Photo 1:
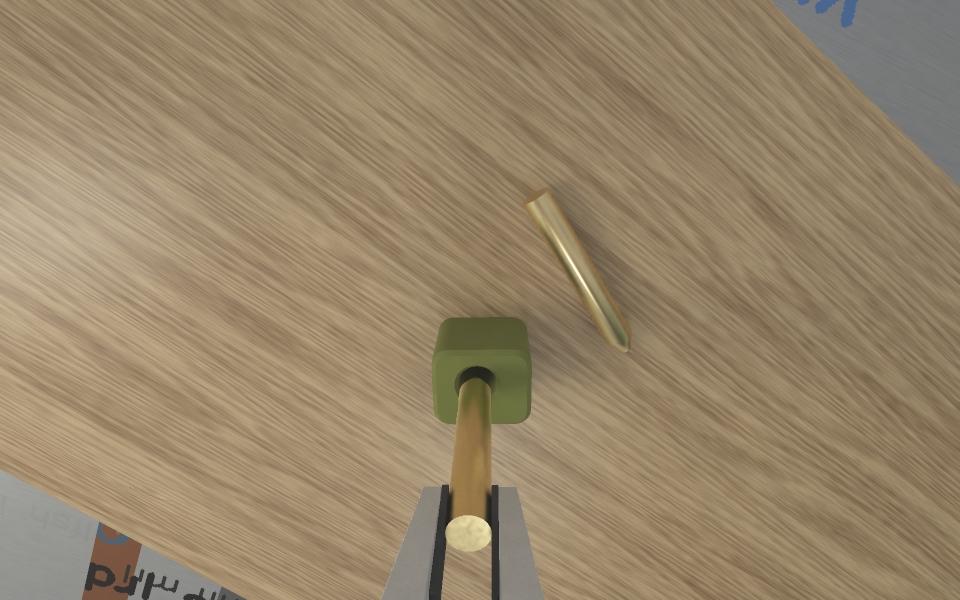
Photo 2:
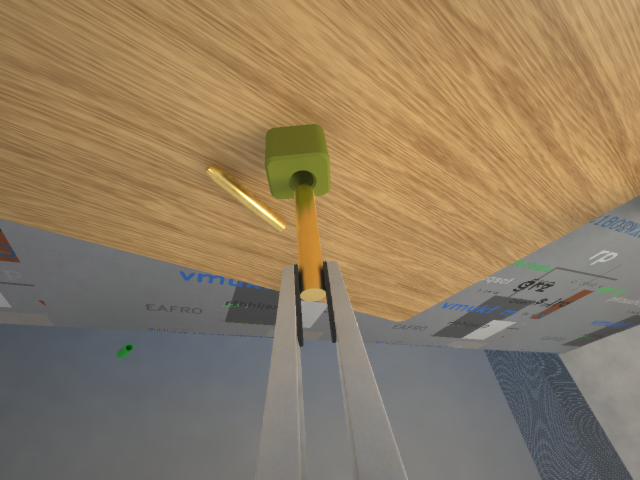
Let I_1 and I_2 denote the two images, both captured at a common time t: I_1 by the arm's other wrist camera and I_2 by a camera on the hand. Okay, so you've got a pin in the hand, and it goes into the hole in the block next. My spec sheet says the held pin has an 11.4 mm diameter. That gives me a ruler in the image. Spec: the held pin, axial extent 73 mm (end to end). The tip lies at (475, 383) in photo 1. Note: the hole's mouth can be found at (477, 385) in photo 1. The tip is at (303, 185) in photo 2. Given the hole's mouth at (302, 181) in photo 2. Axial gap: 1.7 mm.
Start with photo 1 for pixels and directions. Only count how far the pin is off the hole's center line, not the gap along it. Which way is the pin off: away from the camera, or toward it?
toward
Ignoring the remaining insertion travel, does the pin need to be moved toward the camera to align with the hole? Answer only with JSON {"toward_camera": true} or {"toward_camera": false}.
{"toward_camera": false}
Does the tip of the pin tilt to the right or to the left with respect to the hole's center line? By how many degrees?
0°
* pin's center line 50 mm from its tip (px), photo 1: (471, 472)
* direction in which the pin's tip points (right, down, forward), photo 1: [0.02, -0.36, 0.93]
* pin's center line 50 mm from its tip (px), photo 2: (309, 252)
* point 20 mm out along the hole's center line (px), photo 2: (304, 205)
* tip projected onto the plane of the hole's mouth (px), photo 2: (303, 183)
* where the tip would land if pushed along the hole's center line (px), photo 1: (475, 381)
